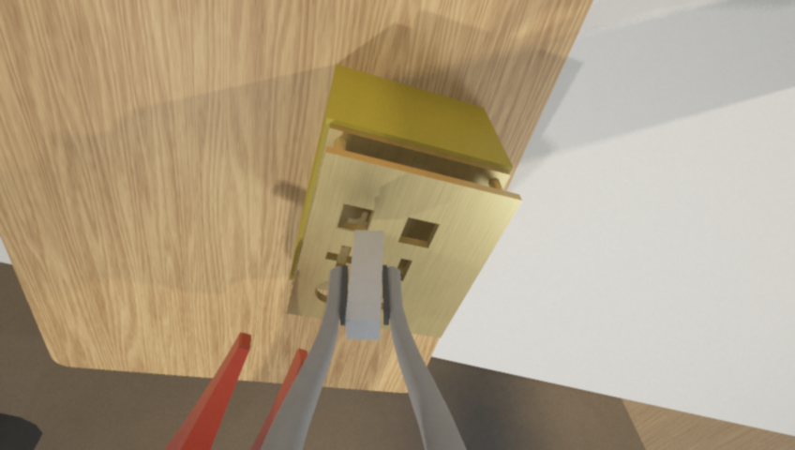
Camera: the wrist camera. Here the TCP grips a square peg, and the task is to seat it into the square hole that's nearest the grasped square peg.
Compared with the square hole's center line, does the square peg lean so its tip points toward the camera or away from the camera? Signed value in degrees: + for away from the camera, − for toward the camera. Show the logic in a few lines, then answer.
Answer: If it were straight, the square peg would be seen about 41° from end-on
It's seen about 45° from end-on
Its rear end leans 45 - 41 = 4° away from the camera, so its tip points toward the camera
=> -4
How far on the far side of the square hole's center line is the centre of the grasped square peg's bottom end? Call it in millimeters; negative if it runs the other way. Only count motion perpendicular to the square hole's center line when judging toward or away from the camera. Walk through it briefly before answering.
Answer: Tip at (369, 240), square hole at (355, 219)
Gap along the axis ≈ 14.8 mm
Pushed straight in, it lands at (369, 217)
Its miss has a component of 2.8 px toward the camera
Scale that way ≈ 1.93 px/mm
Offset = 2.8 / 1.93 = 1.5 mm
=> -1.5
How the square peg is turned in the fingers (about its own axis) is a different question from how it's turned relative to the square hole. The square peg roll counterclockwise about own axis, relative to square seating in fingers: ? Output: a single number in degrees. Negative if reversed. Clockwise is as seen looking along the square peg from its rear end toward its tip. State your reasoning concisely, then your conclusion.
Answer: Across its tip, its midline runs from (355, 240) to (383, 241)
Square in the fingers, that would run from (355, 240) to (383, 241)
So it's rolled about 0°
=> 0
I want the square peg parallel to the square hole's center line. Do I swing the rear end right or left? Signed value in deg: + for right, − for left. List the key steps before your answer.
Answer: Tip at (369, 240)
30 mm back along its center line: (364, 303)
If it were straight, that would be at (369, 299)
The difference has a component of 4.4 px left
At about 3.01 px/mm, that's 4.4 / 3.01 = 1.5 mm
Its rear end leans asin(1.5 / 30) = 3° that way, so its tip points right
=> 3
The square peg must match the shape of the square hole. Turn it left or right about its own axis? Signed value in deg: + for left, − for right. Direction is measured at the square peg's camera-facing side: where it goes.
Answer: -15
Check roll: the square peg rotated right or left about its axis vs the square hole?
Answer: Left
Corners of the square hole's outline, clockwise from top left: (344, 204), (374, 211), (366, 233), (337, 227)
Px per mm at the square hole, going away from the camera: 1.9
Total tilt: 5°
